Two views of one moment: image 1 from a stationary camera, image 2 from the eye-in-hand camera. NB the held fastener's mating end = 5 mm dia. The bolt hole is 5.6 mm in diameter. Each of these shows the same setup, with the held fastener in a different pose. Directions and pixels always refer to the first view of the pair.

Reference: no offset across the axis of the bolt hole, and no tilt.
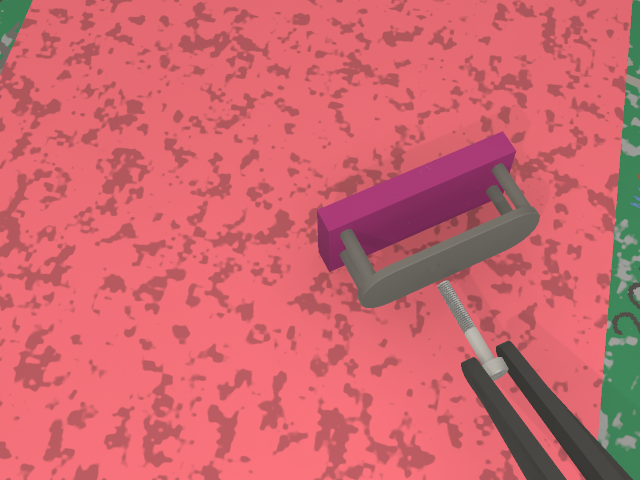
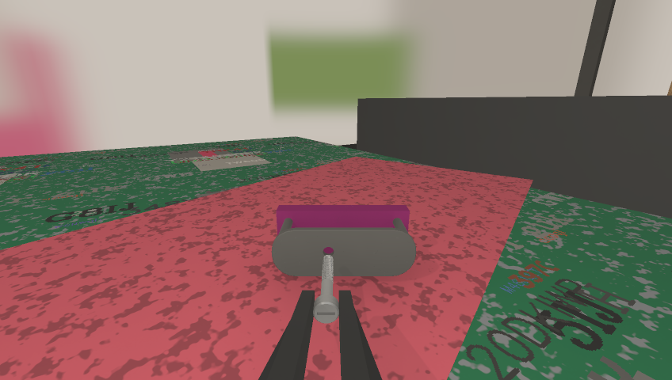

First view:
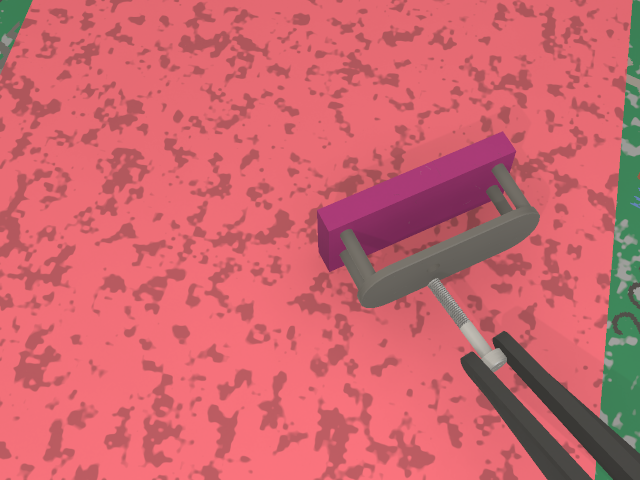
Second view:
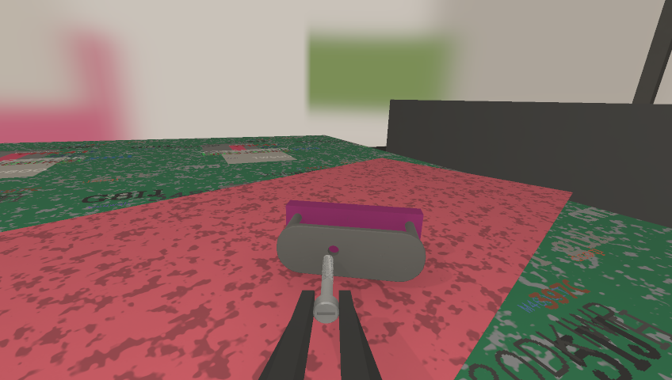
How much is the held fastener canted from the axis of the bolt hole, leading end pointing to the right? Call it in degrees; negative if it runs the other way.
-6.2

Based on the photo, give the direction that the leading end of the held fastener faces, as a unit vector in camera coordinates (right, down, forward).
[-0.53, -0.75, 0.39]

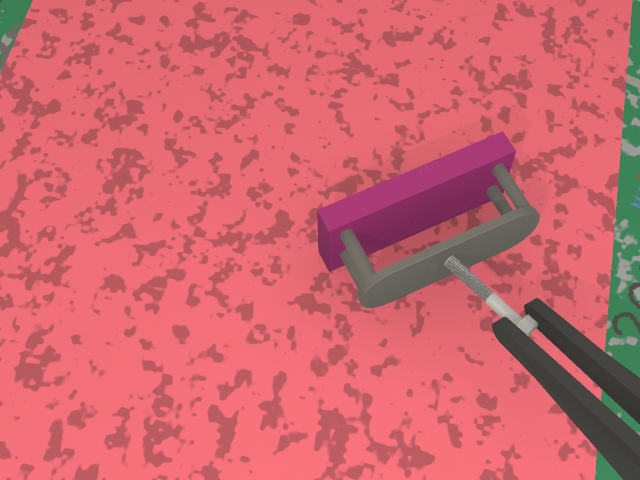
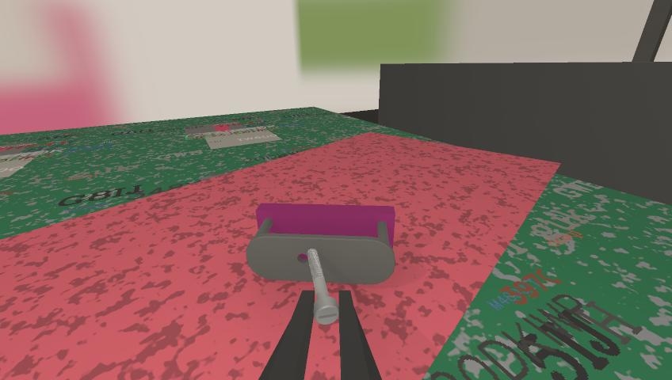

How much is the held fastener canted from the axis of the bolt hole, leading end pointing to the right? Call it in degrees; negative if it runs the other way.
-16.2

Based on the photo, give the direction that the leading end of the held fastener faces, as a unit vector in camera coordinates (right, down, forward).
[-0.68, -0.66, 0.32]

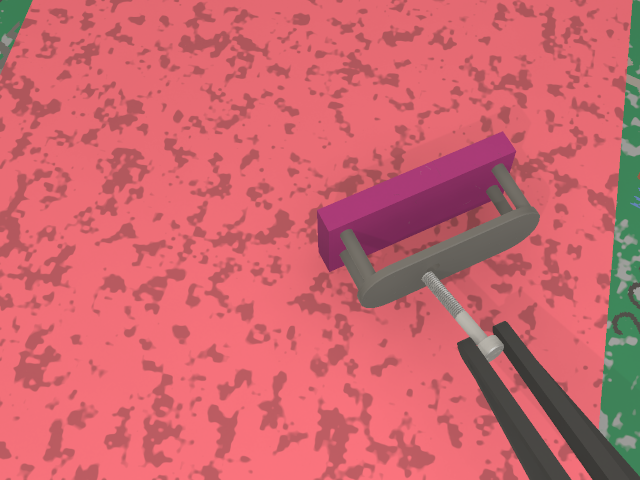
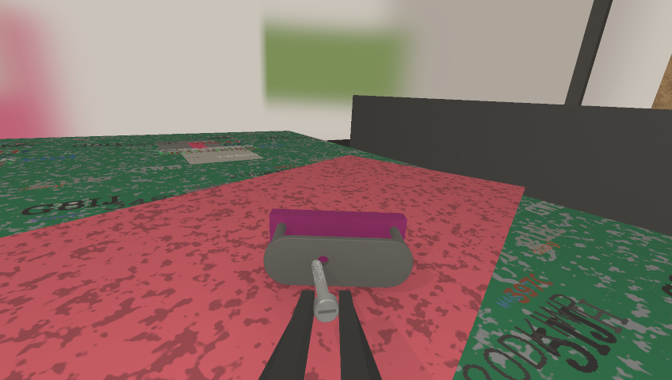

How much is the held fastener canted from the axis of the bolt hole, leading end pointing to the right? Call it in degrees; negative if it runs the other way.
-9.3

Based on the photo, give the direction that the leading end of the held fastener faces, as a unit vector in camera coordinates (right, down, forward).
[-0.55, -0.68, 0.49]

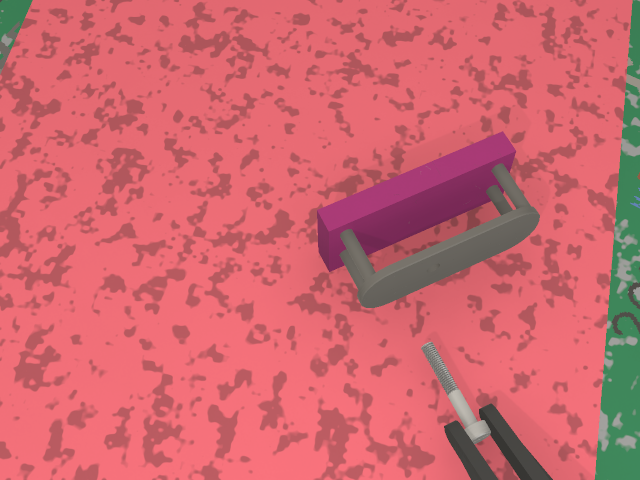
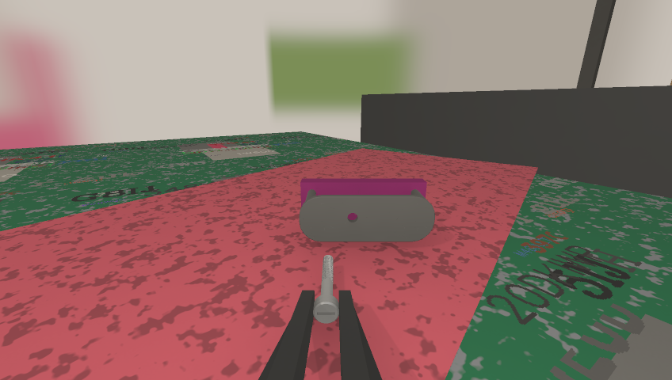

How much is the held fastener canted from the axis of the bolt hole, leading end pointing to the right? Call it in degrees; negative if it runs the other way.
0.0

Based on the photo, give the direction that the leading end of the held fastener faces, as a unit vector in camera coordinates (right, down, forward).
[-0.43, -0.80, 0.42]
